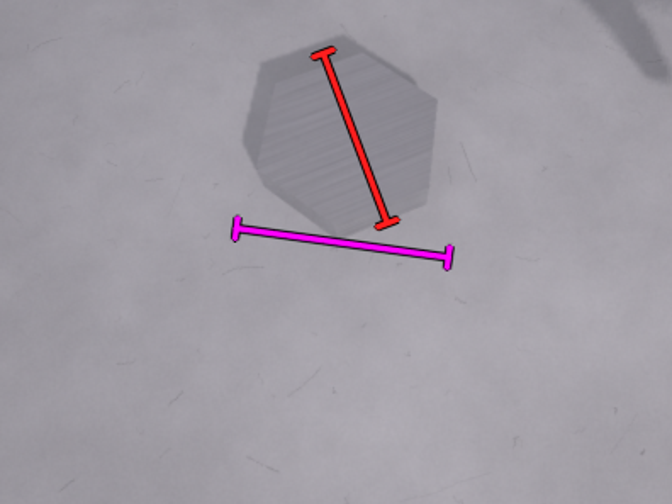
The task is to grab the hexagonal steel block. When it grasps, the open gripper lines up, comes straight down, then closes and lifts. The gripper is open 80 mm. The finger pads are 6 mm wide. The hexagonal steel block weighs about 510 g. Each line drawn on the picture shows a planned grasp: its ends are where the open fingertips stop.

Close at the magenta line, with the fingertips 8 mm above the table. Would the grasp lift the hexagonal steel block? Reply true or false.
false
